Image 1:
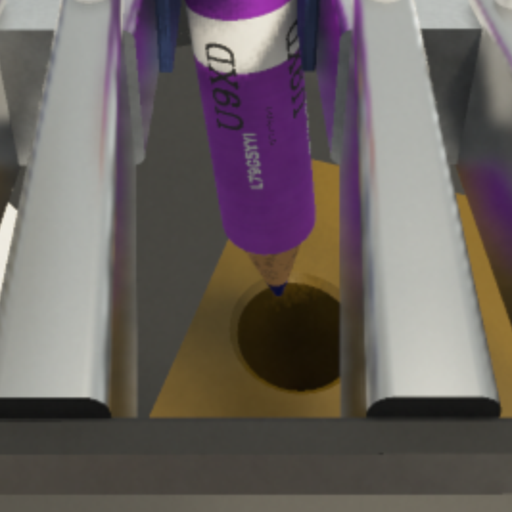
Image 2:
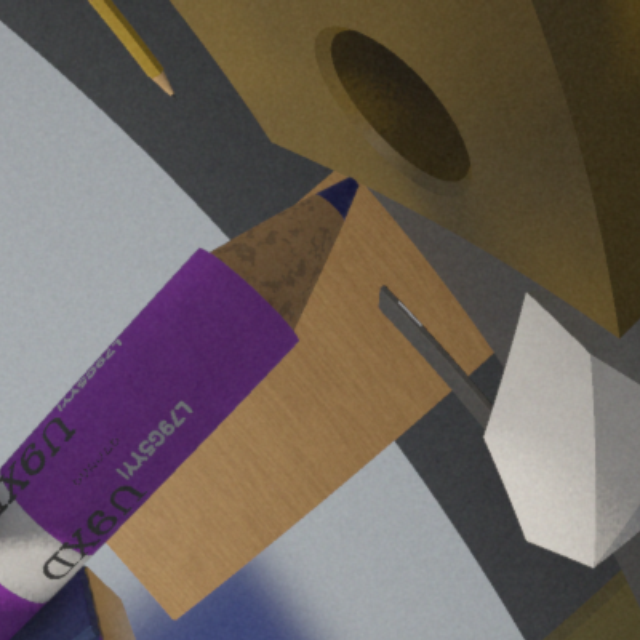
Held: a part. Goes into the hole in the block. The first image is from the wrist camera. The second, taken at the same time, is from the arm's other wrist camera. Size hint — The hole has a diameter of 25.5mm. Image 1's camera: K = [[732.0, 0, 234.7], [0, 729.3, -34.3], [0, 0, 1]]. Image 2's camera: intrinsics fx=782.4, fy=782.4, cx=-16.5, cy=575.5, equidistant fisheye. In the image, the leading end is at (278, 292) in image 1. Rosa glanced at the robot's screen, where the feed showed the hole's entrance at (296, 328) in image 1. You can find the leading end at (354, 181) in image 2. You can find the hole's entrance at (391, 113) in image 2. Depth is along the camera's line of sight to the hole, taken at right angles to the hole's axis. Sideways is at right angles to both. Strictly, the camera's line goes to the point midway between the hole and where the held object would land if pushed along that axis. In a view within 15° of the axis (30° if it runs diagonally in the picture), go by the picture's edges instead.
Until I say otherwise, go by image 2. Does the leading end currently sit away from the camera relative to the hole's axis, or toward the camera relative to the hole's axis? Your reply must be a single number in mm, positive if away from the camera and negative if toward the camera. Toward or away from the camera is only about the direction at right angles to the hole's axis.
2
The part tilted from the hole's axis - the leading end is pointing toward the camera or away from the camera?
Toward
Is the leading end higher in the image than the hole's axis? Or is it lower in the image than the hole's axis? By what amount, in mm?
4 mm lower
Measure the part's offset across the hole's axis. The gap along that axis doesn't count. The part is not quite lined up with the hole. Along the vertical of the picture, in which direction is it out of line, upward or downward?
Downward
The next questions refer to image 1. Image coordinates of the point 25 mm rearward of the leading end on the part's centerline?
(267, 205)
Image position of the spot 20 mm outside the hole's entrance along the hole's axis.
(299, 264)
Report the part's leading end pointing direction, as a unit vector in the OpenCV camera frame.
[0.11, 0.88, 0.46]
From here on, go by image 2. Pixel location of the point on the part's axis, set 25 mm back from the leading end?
(234, 309)
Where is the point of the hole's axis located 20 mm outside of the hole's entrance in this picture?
(290, 199)
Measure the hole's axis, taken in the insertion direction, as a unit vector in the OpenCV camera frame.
[0.71, -0.62, -0.34]
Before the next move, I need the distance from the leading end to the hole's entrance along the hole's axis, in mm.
11
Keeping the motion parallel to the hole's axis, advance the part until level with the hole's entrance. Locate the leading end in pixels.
(405, 137)
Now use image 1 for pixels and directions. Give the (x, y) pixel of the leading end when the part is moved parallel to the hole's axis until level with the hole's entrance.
(277, 325)
